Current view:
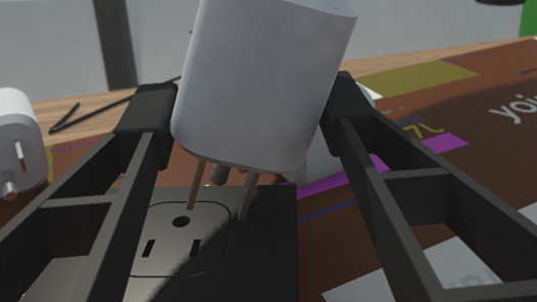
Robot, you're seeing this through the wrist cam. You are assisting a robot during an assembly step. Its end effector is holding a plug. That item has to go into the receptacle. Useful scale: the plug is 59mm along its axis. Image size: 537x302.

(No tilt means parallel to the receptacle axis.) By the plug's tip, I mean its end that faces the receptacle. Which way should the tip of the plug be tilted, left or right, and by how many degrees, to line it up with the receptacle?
Right, 19 degrees
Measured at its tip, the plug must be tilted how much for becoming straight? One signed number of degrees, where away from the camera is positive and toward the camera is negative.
-5°
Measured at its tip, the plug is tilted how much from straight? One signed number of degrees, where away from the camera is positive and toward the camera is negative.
+5°
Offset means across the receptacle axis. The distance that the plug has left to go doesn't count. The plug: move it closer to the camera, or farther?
Farther
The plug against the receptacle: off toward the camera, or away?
toward the camera
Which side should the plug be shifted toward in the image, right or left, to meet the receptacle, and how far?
Left, 11.8 mm
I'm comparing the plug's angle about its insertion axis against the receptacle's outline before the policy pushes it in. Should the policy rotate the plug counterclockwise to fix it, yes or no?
No.
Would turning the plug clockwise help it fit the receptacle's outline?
Yes.
